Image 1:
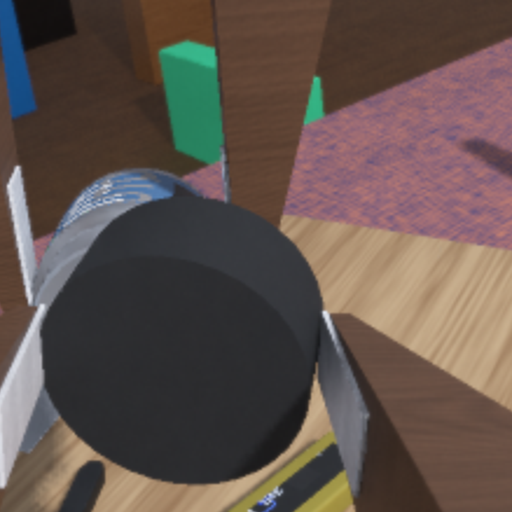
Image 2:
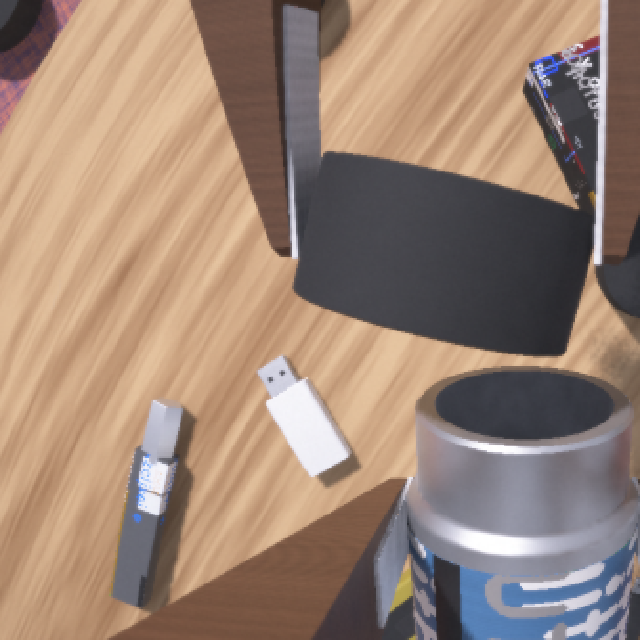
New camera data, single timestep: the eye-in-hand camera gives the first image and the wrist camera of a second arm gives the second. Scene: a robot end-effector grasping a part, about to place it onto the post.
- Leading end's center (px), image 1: [199, 309]
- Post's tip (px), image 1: [127, 335]
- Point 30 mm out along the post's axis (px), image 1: [113, 410]
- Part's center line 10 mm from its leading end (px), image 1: [184, 344]
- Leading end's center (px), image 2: [429, 318]
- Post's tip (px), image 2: [524, 401]
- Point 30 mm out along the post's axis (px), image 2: [527, 212]
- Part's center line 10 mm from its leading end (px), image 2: [446, 249]
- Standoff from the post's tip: 16.3 mm
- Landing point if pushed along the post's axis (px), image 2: [433, 424]
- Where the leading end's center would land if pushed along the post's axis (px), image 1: [198, 277]
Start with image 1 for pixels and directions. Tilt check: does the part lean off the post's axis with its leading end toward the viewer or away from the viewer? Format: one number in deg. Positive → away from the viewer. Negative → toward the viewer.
-13
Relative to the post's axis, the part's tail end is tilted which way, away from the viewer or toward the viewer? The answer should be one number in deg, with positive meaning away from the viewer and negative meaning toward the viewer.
13
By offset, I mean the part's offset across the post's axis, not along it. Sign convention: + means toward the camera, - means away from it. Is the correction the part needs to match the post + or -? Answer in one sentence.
The correction is -.
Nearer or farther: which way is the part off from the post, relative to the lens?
Nearer
